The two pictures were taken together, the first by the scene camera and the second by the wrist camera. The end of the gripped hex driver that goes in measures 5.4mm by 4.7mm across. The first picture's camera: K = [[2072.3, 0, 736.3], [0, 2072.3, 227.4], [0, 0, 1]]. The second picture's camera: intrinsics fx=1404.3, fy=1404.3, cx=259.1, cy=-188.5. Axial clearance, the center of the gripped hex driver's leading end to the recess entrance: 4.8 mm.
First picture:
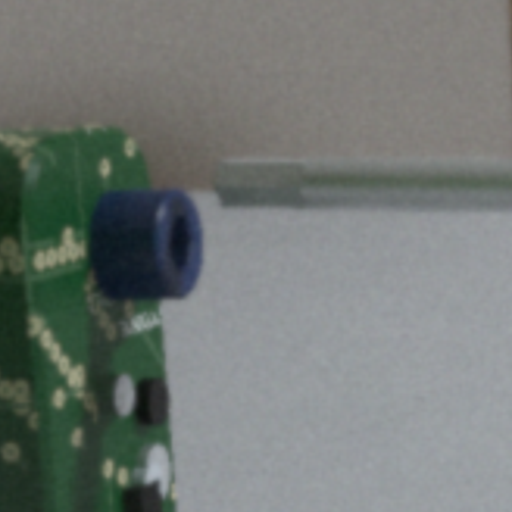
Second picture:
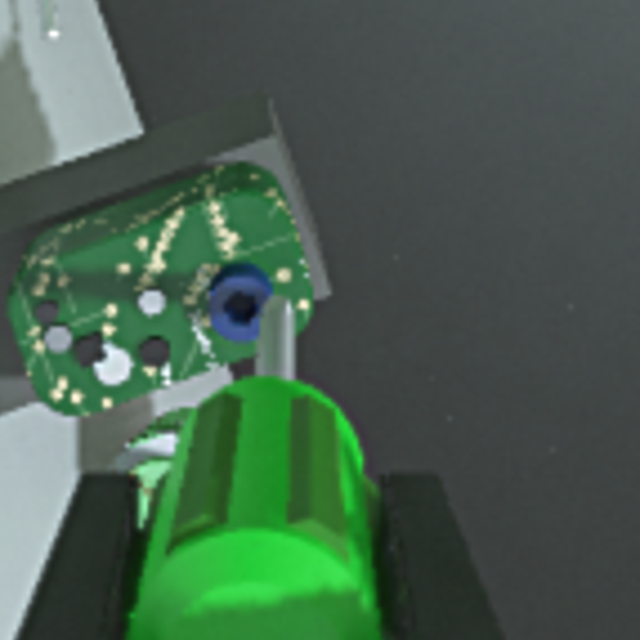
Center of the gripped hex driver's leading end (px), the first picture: (224, 182)

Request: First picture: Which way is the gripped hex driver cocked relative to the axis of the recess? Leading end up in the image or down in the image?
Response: Up
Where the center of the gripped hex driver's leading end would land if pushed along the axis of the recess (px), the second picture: (276, 300)

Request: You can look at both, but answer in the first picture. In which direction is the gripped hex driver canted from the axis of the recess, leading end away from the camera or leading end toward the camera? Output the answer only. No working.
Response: Away

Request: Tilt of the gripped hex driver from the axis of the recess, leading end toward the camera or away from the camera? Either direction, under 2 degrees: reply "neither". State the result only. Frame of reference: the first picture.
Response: Away
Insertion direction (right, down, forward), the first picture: [-0.99, 0.03, 0.15]
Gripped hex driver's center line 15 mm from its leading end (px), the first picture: (358, 184)
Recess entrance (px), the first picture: (182, 243)

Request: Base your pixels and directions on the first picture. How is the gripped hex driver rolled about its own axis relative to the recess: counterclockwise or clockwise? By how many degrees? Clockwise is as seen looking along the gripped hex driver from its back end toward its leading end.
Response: Unclear from this view: somewhere between 21 degrees clockwise and 8 degrees counterclockwise. A closer look or another angle would help.
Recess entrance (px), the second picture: (241, 309)
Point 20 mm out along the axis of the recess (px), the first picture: (368, 239)
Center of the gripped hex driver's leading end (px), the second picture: (277, 310)
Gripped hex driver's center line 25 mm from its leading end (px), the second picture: (274, 353)

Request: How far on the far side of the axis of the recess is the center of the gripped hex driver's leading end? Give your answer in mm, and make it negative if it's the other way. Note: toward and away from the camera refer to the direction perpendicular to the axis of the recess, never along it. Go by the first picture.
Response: 0
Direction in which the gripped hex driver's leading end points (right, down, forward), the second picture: [0.03, 0.09, 1.00]
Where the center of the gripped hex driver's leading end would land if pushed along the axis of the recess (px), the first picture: (180, 184)
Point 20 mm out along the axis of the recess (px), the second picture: (244, 353)
